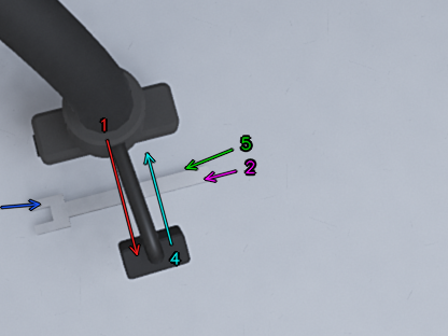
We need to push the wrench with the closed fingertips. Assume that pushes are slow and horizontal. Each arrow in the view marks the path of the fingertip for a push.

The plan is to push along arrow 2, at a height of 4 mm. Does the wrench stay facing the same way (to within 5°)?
Yes.
